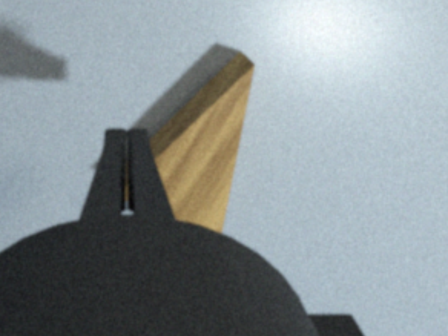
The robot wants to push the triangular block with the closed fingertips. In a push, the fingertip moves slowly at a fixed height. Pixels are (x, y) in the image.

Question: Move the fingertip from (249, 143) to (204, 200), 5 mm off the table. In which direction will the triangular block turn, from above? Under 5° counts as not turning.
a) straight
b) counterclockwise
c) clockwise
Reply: c
